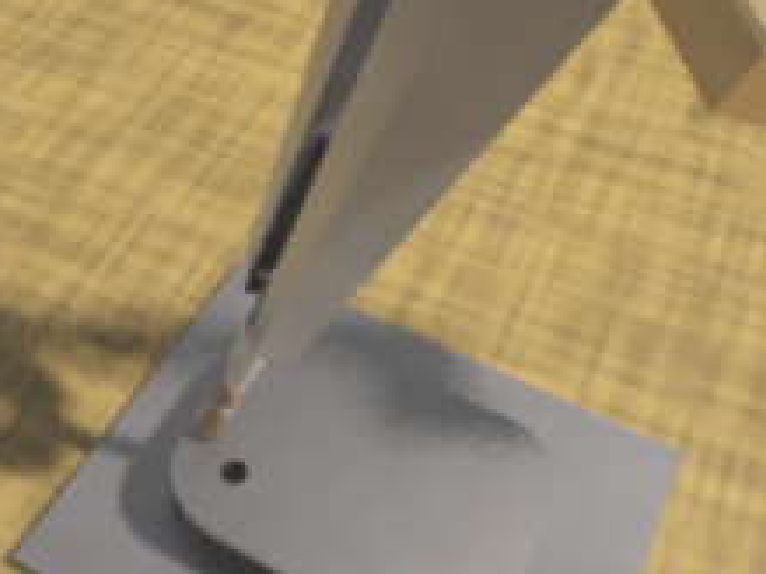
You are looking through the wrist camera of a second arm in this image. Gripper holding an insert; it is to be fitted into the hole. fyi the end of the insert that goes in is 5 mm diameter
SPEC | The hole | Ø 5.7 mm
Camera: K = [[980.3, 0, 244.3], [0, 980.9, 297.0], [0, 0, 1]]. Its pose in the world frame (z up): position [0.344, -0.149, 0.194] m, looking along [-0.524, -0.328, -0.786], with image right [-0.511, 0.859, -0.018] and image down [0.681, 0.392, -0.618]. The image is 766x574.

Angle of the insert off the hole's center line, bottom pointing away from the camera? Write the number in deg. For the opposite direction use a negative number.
-0.2
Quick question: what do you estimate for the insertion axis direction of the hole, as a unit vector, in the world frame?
[0.00, 0.00, -1.00]
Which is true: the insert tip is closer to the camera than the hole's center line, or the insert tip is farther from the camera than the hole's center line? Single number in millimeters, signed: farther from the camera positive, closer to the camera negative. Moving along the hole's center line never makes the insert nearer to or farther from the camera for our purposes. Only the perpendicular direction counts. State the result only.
9.3
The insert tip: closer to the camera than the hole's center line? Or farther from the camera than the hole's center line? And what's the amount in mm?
9.3 mm farther
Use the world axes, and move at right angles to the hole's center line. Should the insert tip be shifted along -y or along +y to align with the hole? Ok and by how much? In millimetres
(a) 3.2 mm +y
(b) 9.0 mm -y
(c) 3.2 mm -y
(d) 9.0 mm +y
d
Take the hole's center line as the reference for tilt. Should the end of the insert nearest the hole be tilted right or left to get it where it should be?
right
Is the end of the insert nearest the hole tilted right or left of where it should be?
left
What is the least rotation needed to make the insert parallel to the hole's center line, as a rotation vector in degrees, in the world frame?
[15, 11, 0]
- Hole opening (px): (234, 471)
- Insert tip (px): (208, 429)
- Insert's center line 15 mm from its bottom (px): (230, 390)
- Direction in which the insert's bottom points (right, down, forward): [-0.31, 0.61, 0.73]
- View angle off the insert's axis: 35.4°
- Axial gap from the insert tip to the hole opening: 1.4 mm
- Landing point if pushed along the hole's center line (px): (209, 433)
